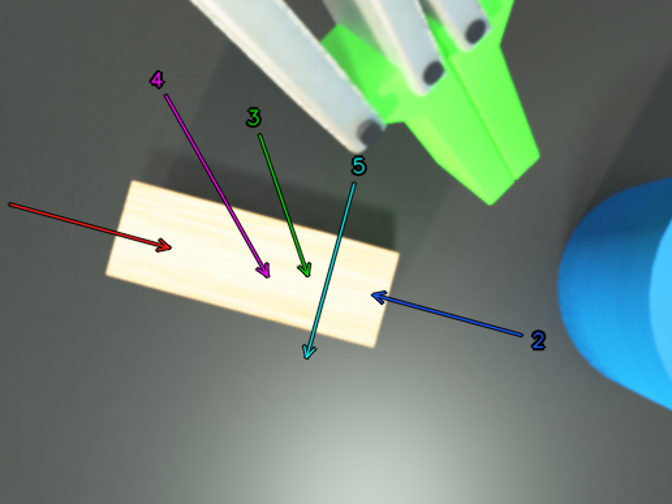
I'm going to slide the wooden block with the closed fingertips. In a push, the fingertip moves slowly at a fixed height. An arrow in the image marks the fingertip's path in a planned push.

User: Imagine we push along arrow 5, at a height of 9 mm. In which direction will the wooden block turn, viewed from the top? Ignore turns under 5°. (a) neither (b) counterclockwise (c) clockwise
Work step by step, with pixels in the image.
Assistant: The push goes from (354, 183) to (306, 357).
In the image, it goes mostly down.
The center of mass is at (259, 263).
The push's line passes right of the center of mass.
Pushing down, right of the center of mass, turns it clockwise.
Answer: c
